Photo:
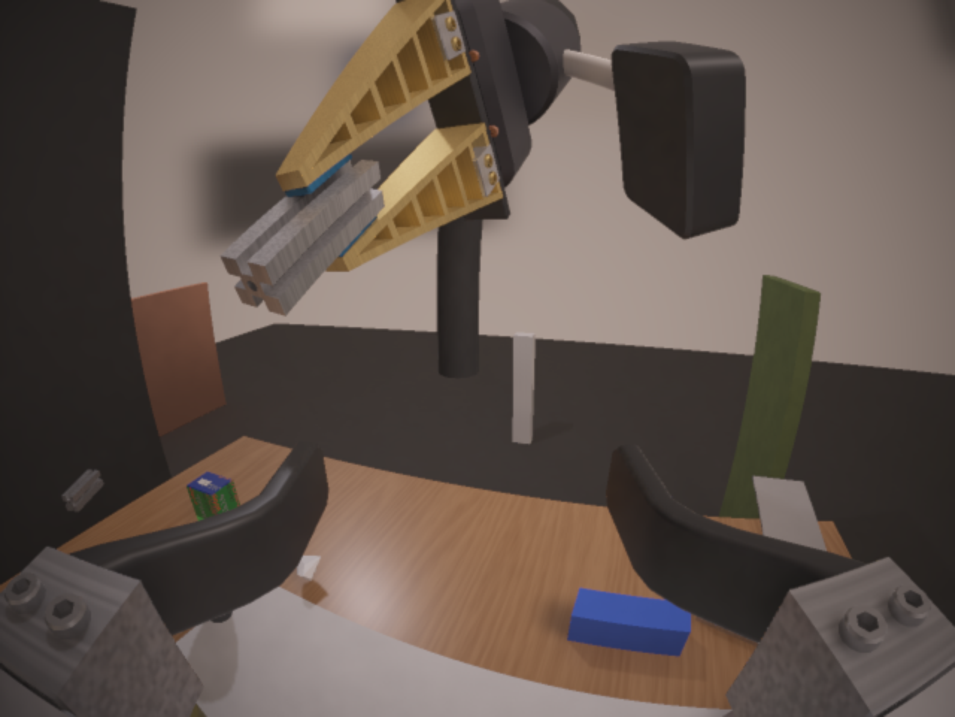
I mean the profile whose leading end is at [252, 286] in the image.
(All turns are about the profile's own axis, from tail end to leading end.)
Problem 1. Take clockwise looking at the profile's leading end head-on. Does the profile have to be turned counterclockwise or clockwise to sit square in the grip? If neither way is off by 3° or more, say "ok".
Counterclockwise
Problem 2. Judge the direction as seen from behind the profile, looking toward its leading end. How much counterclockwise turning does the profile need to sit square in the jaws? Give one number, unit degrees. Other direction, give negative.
-14
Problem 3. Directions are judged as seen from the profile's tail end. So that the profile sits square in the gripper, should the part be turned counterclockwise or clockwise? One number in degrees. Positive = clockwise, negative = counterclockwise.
14
